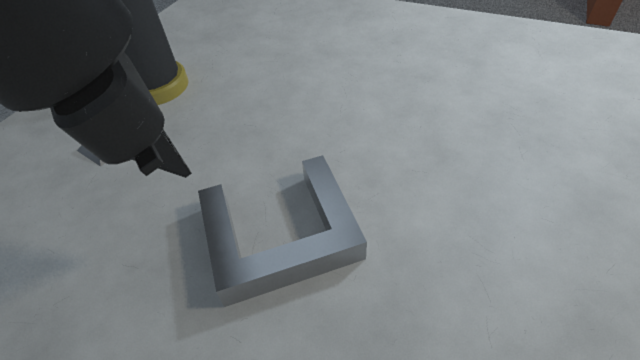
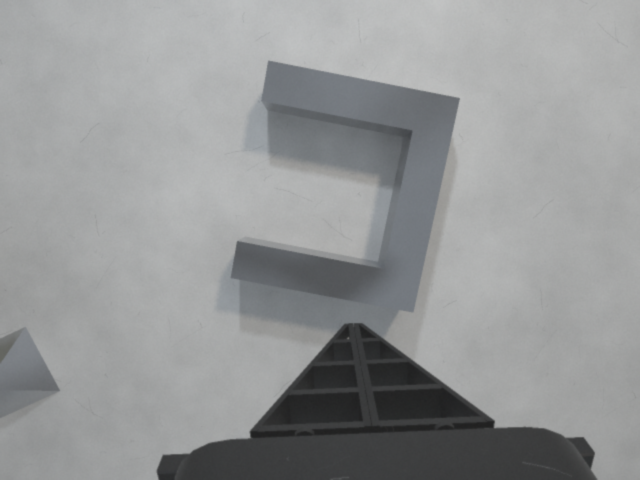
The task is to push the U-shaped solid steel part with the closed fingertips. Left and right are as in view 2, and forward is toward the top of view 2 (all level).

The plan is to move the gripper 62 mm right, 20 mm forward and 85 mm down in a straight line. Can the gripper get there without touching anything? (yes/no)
yes
